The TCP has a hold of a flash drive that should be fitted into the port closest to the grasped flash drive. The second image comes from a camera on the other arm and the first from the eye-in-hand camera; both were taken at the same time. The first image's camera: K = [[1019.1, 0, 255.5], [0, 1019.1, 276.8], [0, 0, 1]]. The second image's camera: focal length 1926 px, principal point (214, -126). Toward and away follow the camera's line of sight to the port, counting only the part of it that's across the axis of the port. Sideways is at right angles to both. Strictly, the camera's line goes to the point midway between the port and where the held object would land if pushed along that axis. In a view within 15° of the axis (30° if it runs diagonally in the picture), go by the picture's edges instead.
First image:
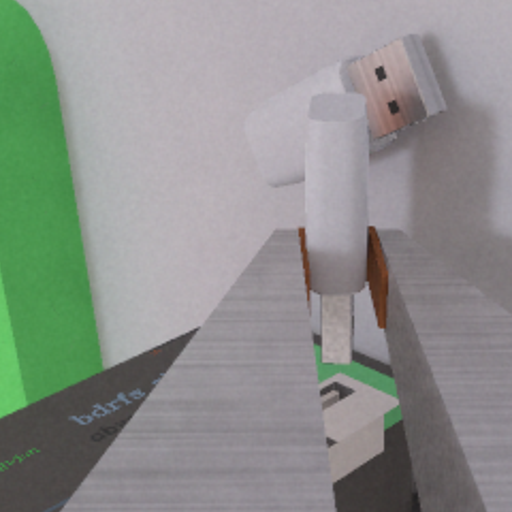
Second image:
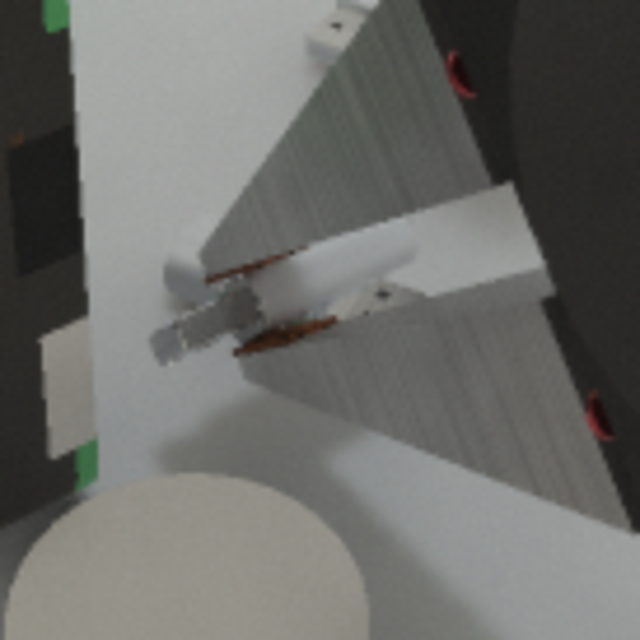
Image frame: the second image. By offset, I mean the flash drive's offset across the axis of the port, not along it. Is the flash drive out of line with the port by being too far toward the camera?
Yes
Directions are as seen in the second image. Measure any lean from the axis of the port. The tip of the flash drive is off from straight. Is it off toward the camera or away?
away
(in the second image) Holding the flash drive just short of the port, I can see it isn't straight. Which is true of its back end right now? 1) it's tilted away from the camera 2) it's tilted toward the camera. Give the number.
2
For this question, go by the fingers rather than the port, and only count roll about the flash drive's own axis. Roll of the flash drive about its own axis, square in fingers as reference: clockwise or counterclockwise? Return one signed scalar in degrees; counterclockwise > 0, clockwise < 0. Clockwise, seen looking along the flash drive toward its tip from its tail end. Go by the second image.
-6.8
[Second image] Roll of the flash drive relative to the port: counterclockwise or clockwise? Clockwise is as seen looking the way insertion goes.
counterclockwise
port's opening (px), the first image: (320, 400)
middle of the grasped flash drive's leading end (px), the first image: (338, 344)
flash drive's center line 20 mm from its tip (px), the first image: (337, 224)
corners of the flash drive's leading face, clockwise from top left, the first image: (325, 325), (354, 325), (351, 365), (321, 364)
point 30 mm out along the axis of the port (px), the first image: (316, 230)
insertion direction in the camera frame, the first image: [0.05, 0.91, 0.42]
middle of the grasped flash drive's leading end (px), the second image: (166, 344)
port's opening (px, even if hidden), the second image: (56, 369)
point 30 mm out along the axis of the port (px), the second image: (243, 283)
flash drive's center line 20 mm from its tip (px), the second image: (290, 288)
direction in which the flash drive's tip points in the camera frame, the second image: [-0.85, 0.28, -0.45]
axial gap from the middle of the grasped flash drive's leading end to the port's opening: 13.4 mm
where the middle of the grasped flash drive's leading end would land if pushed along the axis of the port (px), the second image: (78, 385)
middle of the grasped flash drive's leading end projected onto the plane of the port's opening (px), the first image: (339, 419)
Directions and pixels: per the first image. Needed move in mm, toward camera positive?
-5.6 mm
